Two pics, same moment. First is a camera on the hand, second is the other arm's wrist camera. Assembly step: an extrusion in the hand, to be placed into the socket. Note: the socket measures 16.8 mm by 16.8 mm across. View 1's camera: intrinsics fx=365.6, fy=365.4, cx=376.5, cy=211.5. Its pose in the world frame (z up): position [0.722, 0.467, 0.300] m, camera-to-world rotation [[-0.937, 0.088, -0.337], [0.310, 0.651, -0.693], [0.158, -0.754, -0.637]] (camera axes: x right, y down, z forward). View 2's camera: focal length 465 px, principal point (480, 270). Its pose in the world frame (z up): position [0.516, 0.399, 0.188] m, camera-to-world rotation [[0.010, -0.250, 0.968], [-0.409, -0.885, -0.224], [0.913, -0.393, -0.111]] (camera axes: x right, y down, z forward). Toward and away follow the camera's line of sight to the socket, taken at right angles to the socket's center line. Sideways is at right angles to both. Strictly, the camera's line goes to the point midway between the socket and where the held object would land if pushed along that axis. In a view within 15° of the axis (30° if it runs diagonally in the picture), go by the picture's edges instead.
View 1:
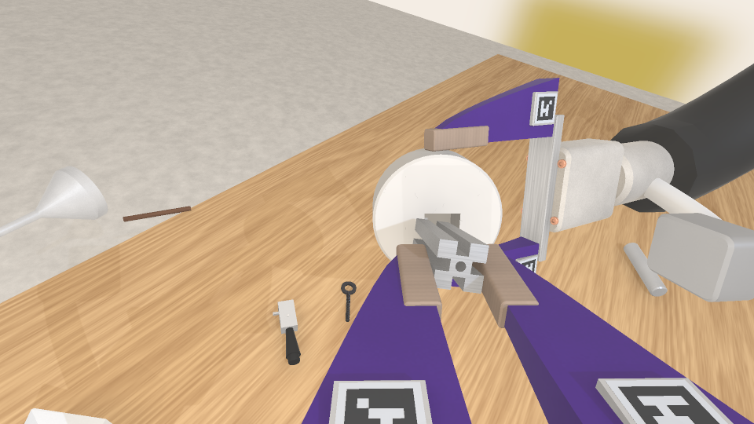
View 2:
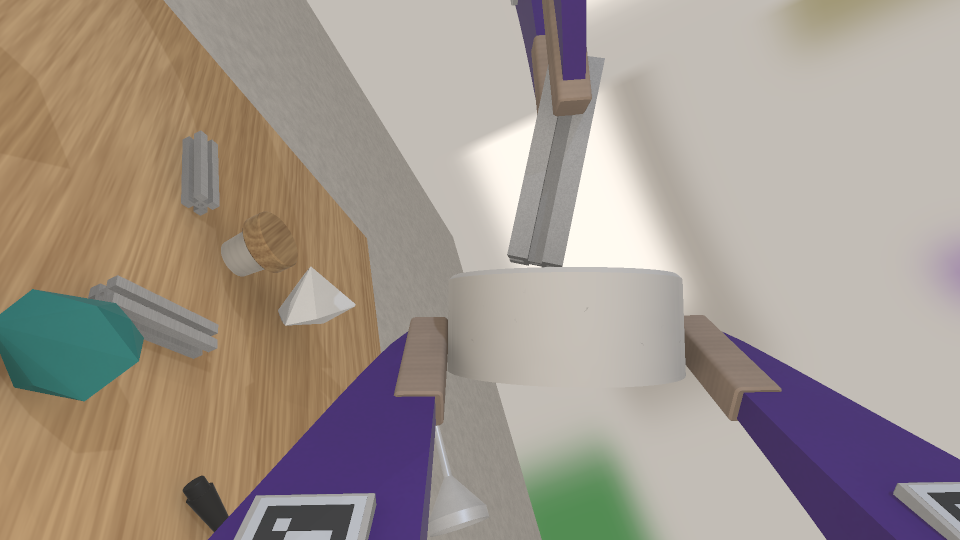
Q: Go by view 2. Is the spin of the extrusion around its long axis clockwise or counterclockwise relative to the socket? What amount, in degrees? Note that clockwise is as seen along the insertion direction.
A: clockwise, 7.9 degrees

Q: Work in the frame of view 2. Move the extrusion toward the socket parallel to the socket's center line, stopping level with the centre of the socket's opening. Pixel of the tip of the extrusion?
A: (535, 278)

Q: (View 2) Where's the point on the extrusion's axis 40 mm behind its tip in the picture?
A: (563, 129)

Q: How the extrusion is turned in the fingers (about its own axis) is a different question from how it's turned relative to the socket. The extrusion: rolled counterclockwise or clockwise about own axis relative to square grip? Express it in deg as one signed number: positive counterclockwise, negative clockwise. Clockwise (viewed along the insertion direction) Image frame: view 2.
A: -7.9

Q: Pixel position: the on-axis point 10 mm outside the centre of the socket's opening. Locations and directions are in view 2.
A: (542, 239)

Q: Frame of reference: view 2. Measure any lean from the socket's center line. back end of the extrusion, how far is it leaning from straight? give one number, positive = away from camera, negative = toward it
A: +1.6°

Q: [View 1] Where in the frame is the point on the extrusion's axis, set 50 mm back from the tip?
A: (454, 260)

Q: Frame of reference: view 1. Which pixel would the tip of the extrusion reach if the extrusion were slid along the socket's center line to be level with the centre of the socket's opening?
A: (428, 233)

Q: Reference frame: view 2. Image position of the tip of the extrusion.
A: (534, 263)

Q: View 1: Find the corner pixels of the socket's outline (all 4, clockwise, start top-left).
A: (424, 213), (460, 213), (458, 246), (423, 246)

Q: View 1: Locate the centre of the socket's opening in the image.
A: (441, 230)

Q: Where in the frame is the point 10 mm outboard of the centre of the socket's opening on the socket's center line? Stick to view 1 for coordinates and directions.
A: (445, 238)

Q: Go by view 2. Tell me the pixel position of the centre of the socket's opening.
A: (542, 276)

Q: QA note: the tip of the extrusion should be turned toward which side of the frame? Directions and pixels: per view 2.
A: Right

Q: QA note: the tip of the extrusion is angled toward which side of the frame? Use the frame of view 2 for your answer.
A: Left

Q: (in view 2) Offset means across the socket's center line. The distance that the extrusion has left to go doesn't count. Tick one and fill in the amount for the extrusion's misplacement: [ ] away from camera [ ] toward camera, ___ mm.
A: Away from camera, 5.7 mm

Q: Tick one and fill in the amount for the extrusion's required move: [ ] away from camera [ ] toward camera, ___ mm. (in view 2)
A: Toward camera, 5.7 mm

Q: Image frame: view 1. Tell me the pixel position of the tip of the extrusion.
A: (430, 236)

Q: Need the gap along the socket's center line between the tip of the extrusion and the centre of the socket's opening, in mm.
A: 4.1 mm
